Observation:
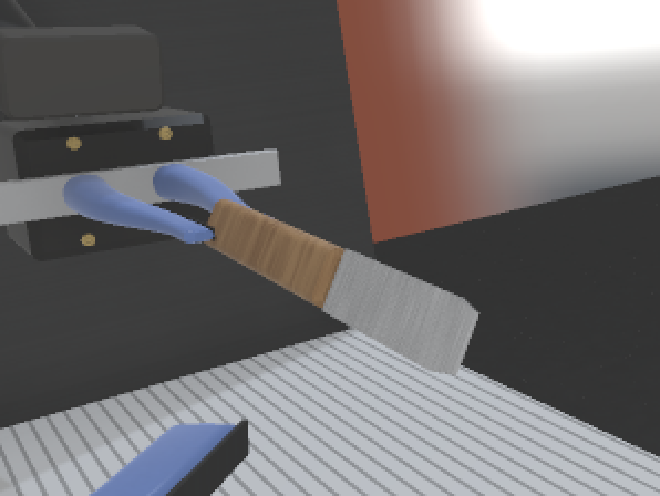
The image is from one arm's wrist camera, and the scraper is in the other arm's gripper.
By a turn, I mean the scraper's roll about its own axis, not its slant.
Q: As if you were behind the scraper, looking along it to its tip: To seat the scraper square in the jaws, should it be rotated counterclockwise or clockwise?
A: clockwise

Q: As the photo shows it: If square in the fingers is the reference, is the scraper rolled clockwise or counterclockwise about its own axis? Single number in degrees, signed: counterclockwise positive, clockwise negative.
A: -27
